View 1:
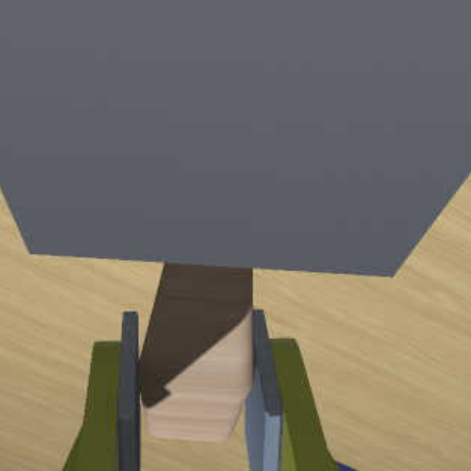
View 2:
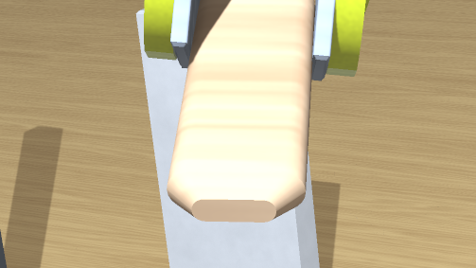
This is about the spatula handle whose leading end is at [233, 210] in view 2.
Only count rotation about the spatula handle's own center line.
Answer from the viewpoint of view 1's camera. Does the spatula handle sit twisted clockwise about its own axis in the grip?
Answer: Yes
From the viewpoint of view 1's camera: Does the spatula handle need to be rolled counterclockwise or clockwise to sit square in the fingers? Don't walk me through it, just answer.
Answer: Counterclockwise
